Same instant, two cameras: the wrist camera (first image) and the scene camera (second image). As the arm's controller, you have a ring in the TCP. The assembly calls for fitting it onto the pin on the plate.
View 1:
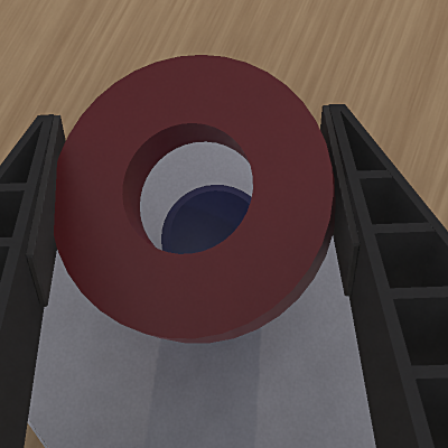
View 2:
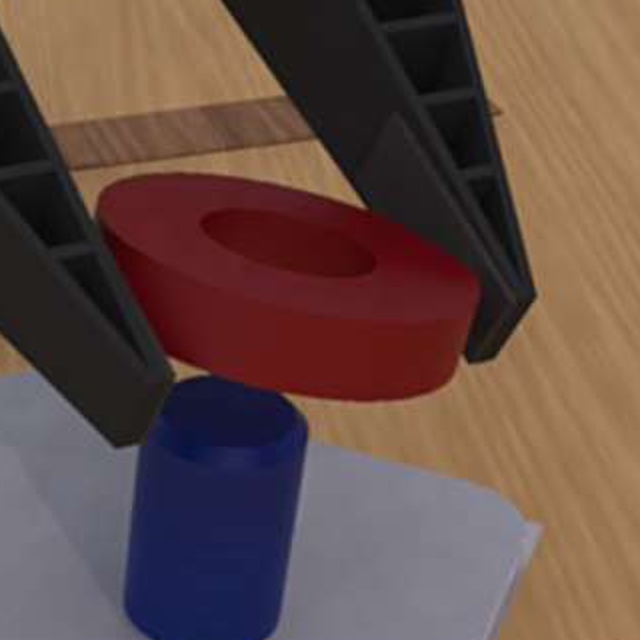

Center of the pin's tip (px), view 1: [216, 234]
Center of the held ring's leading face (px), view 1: [199, 201]
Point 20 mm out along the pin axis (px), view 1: [215, 203]
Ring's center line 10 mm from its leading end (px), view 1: [187, 187]
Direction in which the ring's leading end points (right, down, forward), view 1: [0.21, 0.38, 0.90]
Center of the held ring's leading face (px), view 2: [267, 319]
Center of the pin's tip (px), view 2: [227, 410]
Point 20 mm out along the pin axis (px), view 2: [244, 278]
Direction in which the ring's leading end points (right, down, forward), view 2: [-0.20, 0.87, 0.45]
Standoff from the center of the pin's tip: 14.6 mm
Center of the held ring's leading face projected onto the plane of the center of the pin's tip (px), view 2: [254, 414]
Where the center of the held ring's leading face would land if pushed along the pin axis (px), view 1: [201, 224]
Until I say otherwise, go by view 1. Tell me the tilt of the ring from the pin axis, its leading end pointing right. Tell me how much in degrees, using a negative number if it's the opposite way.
11
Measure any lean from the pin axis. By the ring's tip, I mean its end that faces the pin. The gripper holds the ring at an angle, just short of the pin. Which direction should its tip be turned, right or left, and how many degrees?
Left, 11 degrees
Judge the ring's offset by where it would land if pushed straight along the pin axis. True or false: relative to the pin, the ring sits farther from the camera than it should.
True
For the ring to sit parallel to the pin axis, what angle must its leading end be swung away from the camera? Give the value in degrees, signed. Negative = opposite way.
-3
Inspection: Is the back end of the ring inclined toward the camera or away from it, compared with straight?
The back end is inclined 3° toward the camera.
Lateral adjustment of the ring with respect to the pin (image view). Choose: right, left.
Right
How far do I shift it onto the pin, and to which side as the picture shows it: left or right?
2.9 mm to the right
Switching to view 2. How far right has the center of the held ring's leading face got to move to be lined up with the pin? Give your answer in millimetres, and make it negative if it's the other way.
-3.7
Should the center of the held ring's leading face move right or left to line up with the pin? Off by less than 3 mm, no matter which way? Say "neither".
Left
